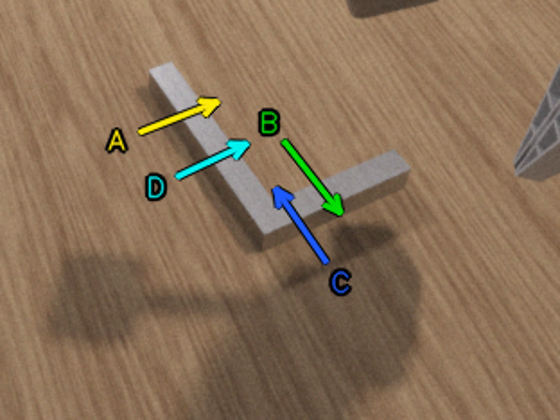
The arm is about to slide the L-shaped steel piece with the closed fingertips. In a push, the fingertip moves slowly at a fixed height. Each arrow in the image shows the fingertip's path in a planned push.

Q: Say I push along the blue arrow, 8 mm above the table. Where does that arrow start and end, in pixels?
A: From [326, 261] to [276, 190]

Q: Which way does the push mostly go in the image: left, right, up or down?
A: up

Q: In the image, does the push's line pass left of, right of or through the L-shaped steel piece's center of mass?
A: Through it

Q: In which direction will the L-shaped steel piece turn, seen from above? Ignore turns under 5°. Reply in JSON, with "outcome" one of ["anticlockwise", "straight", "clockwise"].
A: {"outcome": "straight"}
